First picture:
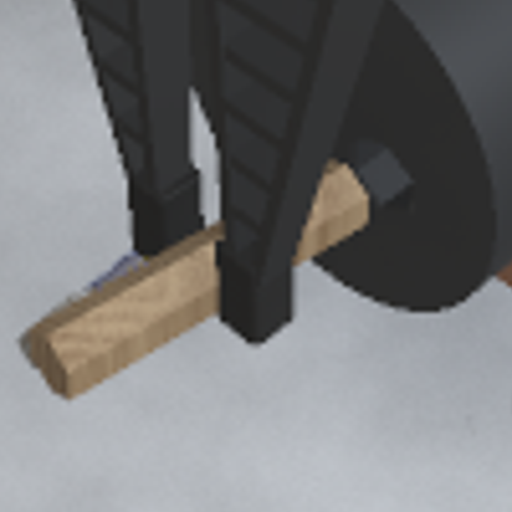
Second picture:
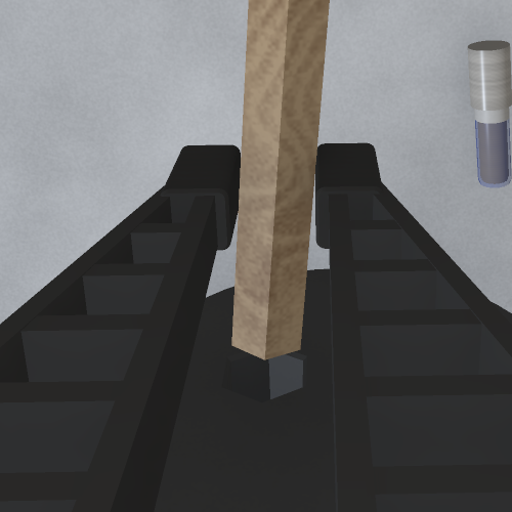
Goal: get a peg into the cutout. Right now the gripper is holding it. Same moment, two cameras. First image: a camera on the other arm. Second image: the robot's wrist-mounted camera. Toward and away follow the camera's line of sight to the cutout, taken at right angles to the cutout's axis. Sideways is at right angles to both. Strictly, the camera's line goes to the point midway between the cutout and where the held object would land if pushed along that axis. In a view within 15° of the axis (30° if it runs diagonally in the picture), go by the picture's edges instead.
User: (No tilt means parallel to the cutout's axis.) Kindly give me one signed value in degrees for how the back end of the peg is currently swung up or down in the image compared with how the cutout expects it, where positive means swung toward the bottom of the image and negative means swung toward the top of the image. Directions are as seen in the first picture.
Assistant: -5.0°

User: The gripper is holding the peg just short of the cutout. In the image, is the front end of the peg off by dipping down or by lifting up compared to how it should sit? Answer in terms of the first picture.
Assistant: down

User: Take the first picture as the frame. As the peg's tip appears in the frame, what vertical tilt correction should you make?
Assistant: Tip tilted up

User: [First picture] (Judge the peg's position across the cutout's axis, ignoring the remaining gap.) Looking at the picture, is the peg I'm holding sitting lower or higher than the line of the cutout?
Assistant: higher

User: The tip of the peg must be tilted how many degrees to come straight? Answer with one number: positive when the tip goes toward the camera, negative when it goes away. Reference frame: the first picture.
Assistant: -2.0°

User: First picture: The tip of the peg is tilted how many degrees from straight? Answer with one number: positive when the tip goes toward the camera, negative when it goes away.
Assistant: +2.0°

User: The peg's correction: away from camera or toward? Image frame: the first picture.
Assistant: Away from the camera.

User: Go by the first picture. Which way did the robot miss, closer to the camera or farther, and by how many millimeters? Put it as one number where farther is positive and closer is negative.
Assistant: -1 mm
